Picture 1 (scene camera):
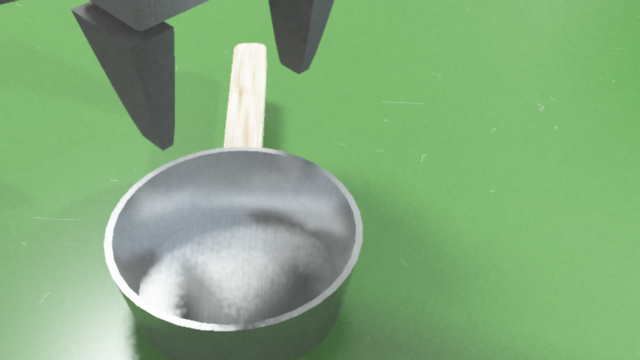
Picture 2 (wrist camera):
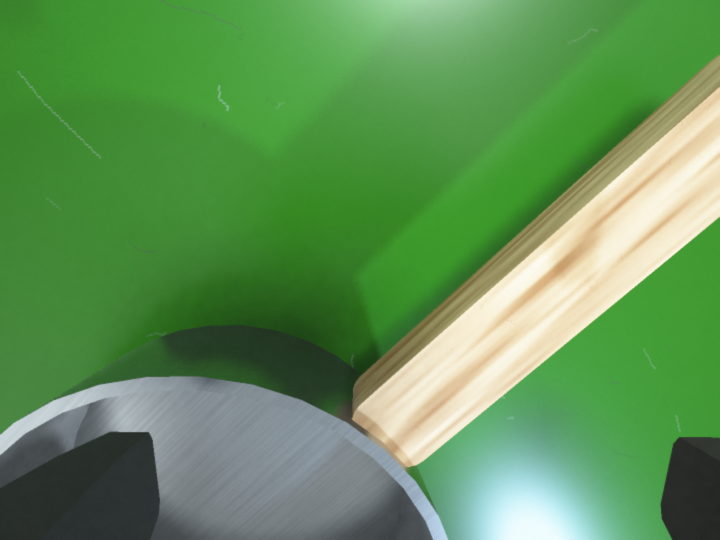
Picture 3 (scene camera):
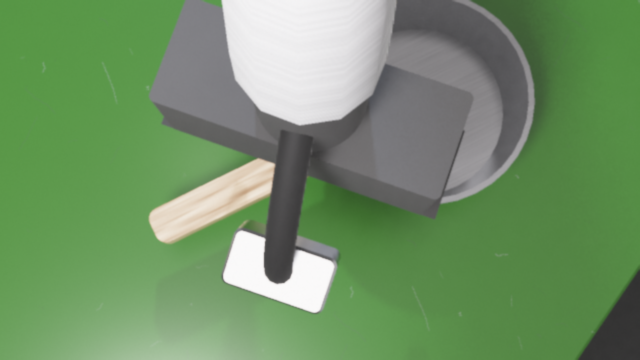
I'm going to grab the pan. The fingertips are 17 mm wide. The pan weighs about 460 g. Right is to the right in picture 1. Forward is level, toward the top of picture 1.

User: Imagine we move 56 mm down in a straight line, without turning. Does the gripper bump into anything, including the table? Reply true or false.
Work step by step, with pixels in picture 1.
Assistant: Path of the gripper's tip: [230, 102] to [236, 175]
Height above the table: 71 mm to 16 mm
After 25 mm, a finger hits the pan at [165, 170].
Answer: true
